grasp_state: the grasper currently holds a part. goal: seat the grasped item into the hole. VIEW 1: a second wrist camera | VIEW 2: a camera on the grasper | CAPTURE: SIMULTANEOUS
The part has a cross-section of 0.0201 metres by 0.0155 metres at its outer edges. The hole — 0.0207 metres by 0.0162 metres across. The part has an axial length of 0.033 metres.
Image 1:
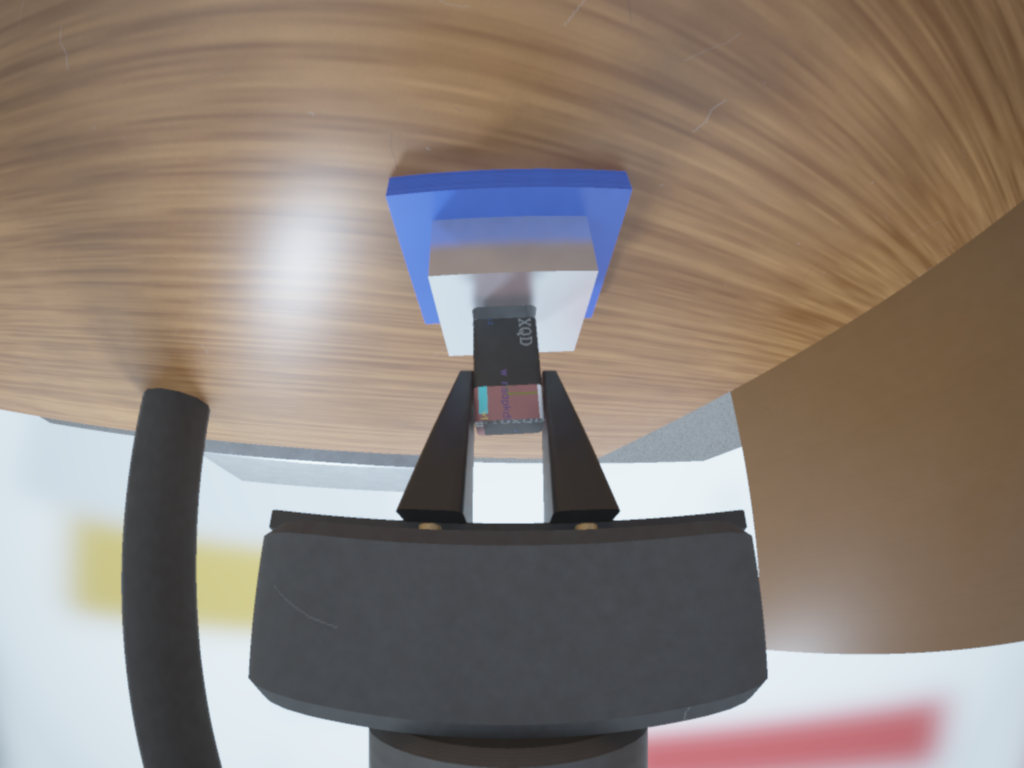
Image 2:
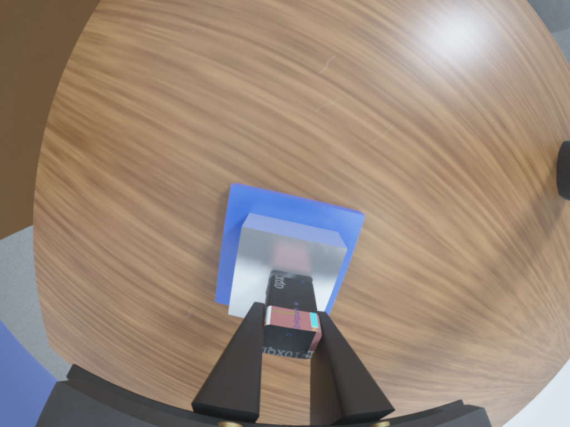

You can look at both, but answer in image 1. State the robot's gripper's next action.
It's lined up and straight, so slide it straight in.
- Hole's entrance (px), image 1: (504, 319)
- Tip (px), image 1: (504, 330)
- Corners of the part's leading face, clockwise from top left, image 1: (472, 319), (536, 316), (533, 340), (475, 342)
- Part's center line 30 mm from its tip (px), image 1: (509, 417)
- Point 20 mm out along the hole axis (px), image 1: (507, 374)
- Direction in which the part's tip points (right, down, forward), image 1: [-0.05, -0.93, 0.37]
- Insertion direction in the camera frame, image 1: [-0.05, -0.93, 0.38]
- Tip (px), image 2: (289, 292)
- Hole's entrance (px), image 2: (288, 287)
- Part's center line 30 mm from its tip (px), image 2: (289, 337)
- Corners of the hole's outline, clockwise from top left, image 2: (271, 268), (314, 277), (305, 303), (264, 296)
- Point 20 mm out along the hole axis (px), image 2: (288, 313)
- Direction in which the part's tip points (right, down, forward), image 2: [0.02, -0.27, 0.96]
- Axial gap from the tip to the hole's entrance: 4.3 mm
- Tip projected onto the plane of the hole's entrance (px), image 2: (289, 287)
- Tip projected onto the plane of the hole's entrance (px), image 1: (503, 319)
